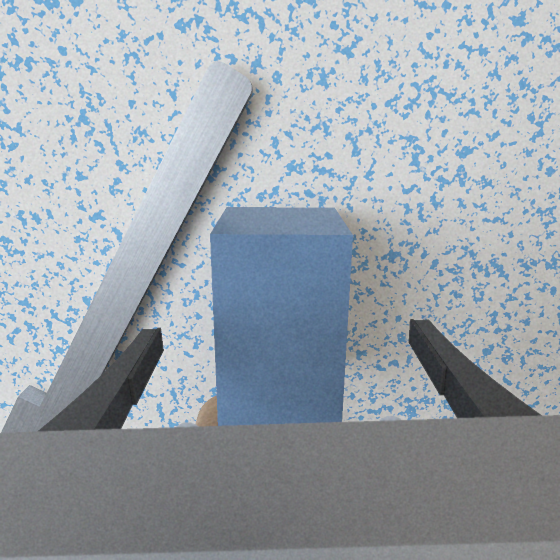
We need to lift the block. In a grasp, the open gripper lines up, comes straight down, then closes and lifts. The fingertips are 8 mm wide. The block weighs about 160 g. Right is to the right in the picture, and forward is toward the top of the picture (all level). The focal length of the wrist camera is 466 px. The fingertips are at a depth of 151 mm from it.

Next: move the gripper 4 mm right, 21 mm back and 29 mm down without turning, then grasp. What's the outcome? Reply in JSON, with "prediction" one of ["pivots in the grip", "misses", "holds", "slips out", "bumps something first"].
{"prediction": "holds"}

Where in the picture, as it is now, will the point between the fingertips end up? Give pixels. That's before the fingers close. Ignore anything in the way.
(293, 352)
